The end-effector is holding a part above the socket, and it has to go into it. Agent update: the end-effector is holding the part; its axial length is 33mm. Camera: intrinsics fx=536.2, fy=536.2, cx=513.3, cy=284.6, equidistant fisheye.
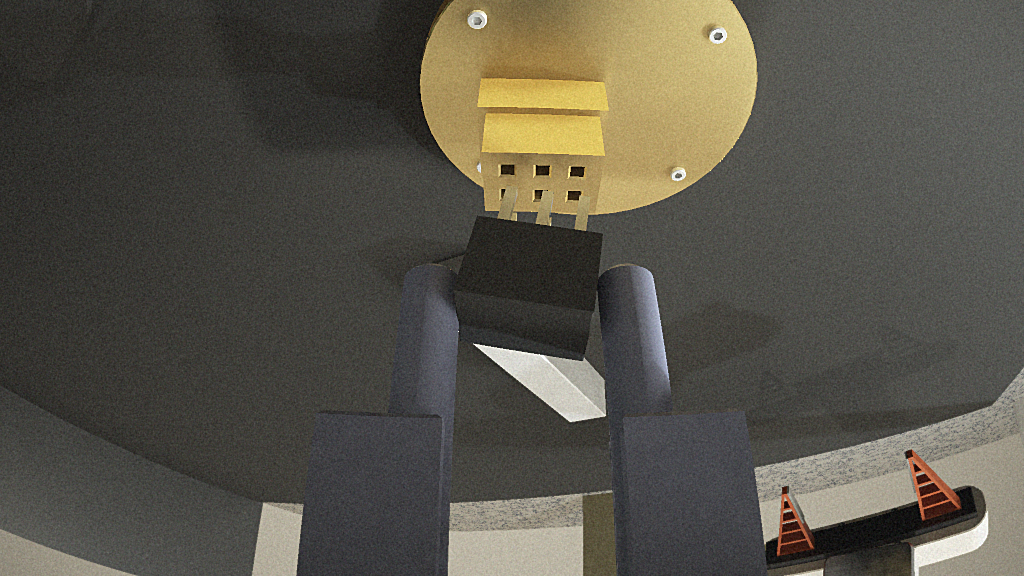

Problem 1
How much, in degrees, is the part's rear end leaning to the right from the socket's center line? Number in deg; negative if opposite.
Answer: -8.7
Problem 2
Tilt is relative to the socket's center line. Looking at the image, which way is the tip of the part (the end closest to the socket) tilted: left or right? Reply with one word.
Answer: right
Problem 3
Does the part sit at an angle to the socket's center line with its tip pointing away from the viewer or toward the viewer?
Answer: away
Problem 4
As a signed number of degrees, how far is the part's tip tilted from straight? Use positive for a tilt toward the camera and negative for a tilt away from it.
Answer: -3.8°
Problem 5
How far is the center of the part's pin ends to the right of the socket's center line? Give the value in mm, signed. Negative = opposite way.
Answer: +1.2
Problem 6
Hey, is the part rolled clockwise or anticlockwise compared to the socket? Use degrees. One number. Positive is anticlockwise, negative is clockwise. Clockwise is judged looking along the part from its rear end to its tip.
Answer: 0.0
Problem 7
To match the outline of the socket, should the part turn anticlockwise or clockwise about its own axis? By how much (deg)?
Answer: 0.0°
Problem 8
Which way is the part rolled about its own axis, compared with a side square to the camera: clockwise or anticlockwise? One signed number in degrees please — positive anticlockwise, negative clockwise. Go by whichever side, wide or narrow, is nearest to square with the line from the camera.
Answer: +5.5
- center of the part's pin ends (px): (547, 208)
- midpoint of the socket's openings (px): (541, 184)
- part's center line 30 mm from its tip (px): (524, 317)
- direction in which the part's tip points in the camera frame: [0.18, -0.78, 0.60]
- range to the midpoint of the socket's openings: 12.6 cm
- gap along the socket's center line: 7.8 mm
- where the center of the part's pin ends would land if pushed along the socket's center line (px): (546, 183)
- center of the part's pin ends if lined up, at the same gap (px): (541, 208)
